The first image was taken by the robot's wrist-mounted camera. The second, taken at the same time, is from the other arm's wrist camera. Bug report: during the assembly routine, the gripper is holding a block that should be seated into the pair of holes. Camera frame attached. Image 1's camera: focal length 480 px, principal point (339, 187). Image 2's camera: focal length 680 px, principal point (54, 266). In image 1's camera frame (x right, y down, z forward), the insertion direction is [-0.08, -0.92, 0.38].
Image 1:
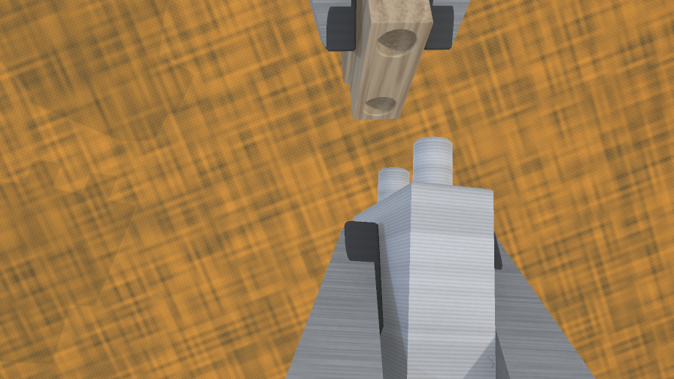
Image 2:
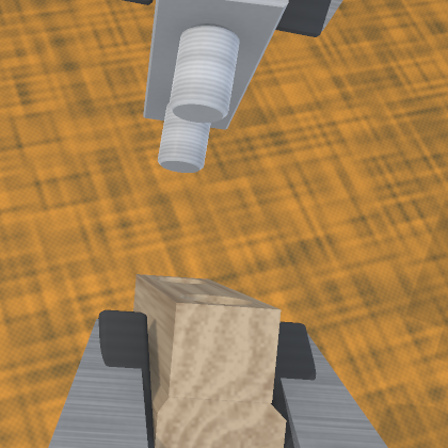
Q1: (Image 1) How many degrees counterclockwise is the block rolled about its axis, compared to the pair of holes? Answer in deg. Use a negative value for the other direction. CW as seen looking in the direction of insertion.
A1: -7
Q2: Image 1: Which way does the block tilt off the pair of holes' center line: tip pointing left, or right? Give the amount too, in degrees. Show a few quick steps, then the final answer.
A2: Tip at (411, 157)
30 mm back along its center line: (408, 289)
If it were straight, that would be at (430, 286)
The difference has a component of 22.7 px left
At about 4.72 px/mm, that's 22.7 / 4.72 = 4.8 mm
Its tail end leans asin(4.8 / 30) = 9° that way, so its tip points right
Final answer: 9° right
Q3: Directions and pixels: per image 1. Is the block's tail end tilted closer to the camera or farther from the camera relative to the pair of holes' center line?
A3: farther
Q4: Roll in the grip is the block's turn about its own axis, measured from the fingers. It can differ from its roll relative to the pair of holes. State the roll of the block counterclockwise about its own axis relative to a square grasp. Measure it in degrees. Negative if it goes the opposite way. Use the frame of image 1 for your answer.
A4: -7
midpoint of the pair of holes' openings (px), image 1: (387, 78)
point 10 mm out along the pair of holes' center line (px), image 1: (392, 113)
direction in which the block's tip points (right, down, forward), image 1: [0.05, -0.98, 0.21]
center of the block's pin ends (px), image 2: (187, 143)
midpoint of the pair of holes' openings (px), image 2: (195, 288)
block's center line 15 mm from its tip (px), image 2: (202, 51)
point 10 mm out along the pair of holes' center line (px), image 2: (200, 224)
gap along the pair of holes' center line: 22.2 mm
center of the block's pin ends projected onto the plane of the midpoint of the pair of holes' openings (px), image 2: (175, 287)
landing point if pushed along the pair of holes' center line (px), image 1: (399, 78)
